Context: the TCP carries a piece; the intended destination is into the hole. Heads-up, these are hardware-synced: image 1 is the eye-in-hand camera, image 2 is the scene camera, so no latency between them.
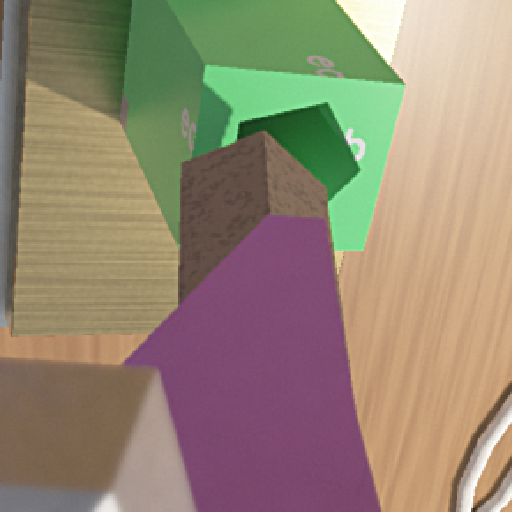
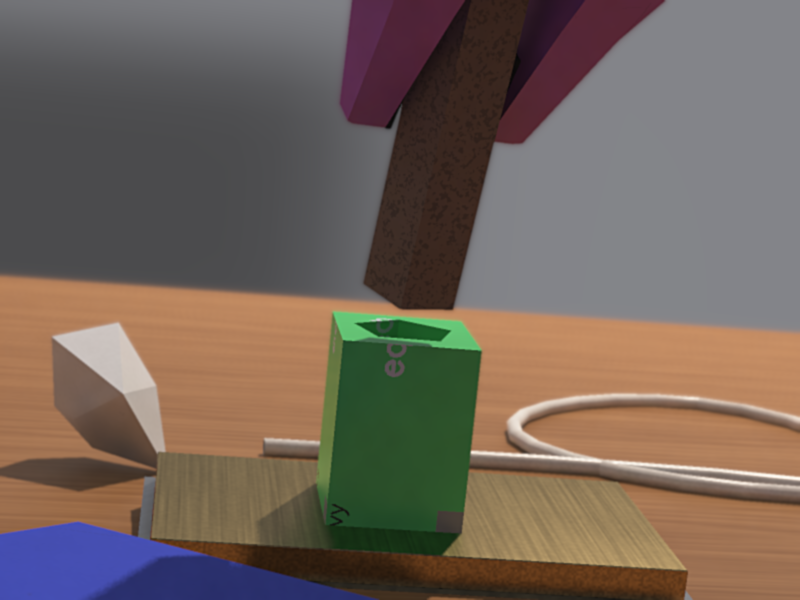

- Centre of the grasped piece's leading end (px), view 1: (251,195)
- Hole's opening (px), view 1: (291,166)
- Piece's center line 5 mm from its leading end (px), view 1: (252,223)
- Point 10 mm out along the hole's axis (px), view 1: (321,214)
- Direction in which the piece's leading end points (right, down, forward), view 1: [-0.19, -0.70, 0.69]
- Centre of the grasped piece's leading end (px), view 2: (411,291)
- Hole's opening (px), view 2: (404,330)
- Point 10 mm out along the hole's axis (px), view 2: (411,267)
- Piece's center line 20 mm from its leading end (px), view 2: (439,171)
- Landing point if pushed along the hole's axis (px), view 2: (406,339)
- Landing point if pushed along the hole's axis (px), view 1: (230,158)
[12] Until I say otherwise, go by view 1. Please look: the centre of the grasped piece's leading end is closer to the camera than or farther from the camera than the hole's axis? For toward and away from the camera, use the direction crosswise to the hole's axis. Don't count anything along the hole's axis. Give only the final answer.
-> Closer
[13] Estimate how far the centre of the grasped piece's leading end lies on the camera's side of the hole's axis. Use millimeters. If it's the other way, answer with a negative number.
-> 5
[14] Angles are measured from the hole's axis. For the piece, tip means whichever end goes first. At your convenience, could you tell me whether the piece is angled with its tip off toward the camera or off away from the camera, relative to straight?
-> Away
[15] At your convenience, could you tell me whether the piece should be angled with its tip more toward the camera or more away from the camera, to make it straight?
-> Toward
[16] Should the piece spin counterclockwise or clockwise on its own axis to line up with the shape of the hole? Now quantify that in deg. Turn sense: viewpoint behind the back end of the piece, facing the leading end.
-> 19° clockwise
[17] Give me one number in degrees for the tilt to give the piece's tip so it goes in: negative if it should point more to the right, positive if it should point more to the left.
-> +14°
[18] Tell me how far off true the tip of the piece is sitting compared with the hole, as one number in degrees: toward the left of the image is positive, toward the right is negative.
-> -14°
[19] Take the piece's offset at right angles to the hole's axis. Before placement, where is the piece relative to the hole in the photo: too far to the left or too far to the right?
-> It's too far to the left.
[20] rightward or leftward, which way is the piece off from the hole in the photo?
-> leftward
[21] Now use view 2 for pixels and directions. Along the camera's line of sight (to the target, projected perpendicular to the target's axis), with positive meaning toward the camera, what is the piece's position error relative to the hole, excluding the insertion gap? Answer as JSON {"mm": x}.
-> {"mm": 7}
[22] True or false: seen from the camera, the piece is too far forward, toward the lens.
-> True
